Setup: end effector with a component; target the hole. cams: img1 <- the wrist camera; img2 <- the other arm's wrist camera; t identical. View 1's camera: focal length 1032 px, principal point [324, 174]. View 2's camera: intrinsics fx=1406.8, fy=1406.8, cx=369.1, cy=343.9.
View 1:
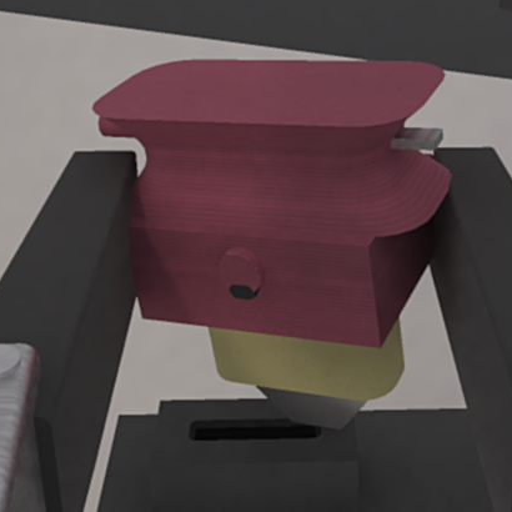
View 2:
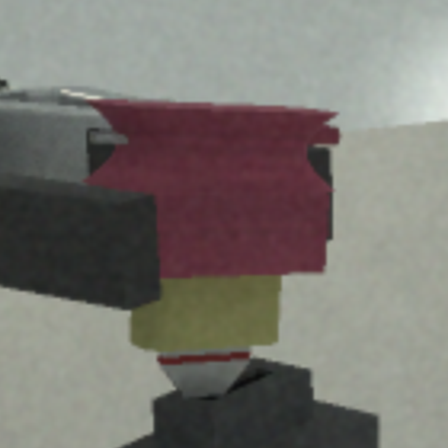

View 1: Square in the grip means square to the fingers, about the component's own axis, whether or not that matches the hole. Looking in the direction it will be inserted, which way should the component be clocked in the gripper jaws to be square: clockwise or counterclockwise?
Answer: Counterclockwise

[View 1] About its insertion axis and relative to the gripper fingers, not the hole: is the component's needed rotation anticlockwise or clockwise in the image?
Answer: anticlockwise

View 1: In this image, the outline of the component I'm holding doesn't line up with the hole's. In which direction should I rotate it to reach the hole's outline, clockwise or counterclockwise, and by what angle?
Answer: Counterclockwise, 24°.

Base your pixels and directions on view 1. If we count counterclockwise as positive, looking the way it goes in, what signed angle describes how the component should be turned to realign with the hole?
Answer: 24°

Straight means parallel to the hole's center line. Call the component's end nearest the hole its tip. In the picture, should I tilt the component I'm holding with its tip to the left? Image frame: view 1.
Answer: Yes

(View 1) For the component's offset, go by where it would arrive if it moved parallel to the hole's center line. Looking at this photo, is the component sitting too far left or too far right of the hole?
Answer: It's sitting too far right.

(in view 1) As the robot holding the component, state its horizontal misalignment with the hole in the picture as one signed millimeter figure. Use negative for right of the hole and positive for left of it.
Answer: -9 mm
